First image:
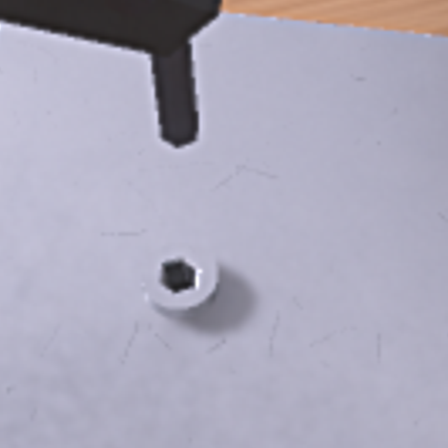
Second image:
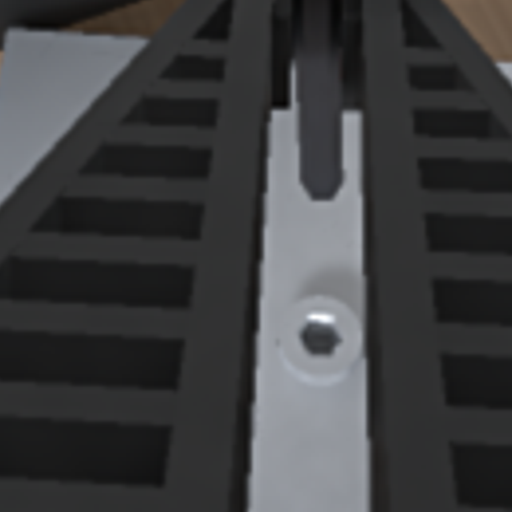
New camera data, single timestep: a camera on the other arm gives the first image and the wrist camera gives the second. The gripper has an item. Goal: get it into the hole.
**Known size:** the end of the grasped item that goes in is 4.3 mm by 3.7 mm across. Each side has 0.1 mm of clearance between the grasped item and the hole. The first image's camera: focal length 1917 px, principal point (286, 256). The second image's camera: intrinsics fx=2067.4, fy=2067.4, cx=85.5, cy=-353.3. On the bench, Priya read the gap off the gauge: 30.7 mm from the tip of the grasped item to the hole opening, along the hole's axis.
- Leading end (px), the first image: (180, 132)
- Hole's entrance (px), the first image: (179, 275)
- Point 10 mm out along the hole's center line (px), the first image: (173, 230)
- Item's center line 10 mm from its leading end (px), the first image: (173, 75)
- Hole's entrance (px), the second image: (320, 335)
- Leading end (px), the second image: (321, 184)
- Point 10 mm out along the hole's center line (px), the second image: (318, 296)
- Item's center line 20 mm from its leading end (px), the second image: (318, 80)
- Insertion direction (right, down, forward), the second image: [0.10, 0.66, 0.74]
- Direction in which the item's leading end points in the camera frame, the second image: [0.10, 0.66, 0.74]
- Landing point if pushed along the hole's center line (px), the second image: (325, 316)
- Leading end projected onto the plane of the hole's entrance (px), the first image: (197, 281)
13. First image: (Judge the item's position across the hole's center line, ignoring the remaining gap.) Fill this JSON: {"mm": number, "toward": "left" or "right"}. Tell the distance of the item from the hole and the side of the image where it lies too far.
{"mm": 2.0, "toward": "right"}
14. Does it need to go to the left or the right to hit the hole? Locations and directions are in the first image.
left
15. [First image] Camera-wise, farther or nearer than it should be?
Nearer
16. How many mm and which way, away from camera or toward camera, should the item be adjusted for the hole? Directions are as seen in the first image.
1.1 mm away from the camera.
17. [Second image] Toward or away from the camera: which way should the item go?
Toward the camera
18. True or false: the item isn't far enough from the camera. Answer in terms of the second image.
False
